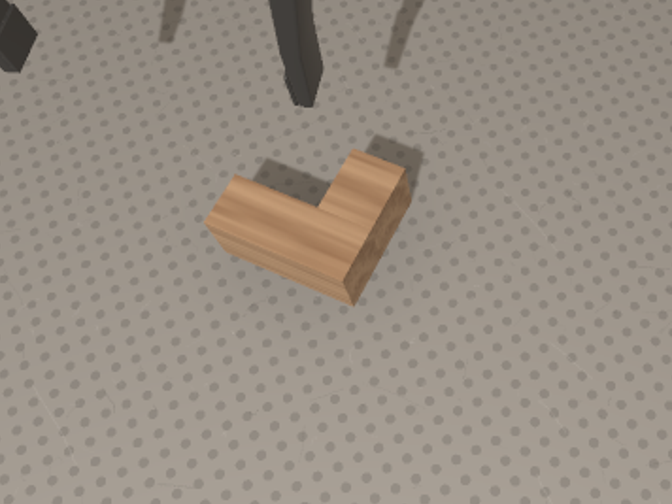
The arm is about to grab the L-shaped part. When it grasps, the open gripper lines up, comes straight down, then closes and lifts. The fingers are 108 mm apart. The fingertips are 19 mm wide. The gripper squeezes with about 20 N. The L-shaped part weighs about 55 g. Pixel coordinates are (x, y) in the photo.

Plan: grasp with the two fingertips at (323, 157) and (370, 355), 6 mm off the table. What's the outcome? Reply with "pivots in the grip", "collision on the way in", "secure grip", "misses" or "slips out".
secure grip
